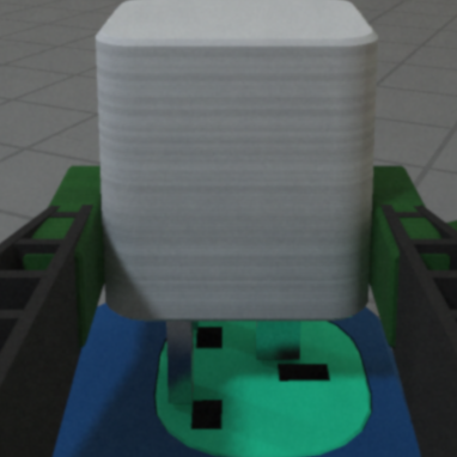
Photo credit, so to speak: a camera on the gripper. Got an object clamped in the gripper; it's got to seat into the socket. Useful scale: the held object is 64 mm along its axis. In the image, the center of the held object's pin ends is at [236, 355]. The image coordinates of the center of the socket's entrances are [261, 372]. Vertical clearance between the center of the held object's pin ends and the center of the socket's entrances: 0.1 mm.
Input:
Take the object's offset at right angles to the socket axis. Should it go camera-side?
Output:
Yes.
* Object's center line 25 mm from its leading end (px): [236, 229]
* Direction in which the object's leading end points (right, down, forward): [0.00, 0.98, 0.21]
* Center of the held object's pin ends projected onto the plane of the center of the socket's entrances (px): [236, 356]
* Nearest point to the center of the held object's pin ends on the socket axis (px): [261, 371]
